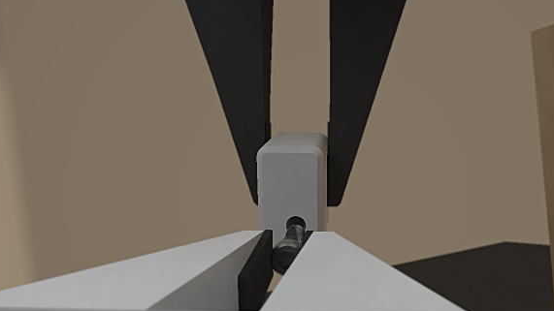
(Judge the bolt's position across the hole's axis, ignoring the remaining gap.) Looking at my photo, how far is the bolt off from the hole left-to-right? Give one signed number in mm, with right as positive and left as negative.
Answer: +1 mm
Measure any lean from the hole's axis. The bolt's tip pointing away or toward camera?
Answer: away
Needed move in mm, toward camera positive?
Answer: -1 mm
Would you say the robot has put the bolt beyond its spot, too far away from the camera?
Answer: No
